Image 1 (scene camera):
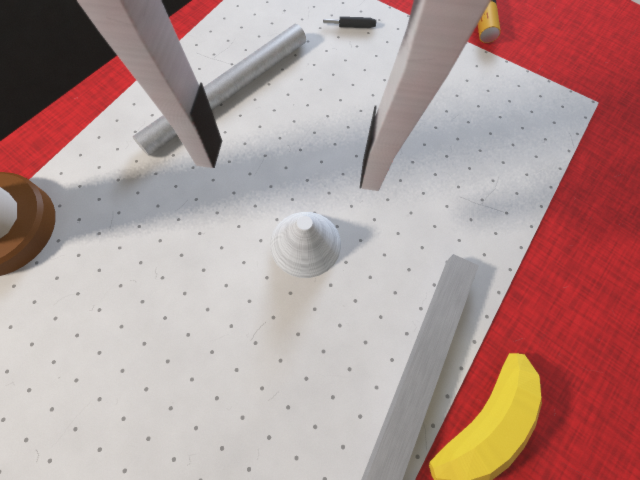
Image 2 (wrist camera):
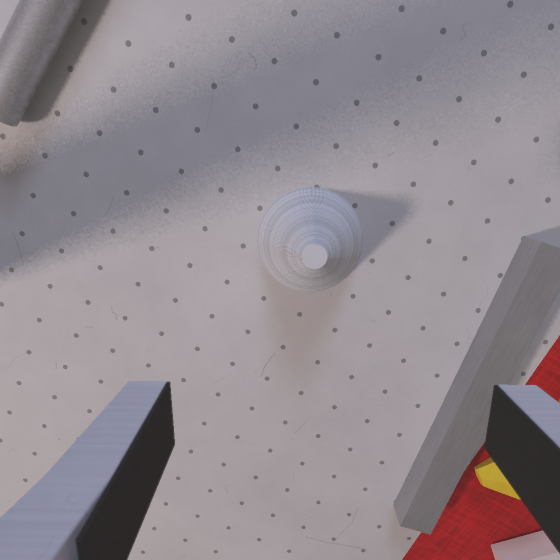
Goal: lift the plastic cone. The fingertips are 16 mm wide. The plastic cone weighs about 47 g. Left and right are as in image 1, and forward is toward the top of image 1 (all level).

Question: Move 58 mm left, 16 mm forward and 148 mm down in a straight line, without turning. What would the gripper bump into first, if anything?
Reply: The plastic cone
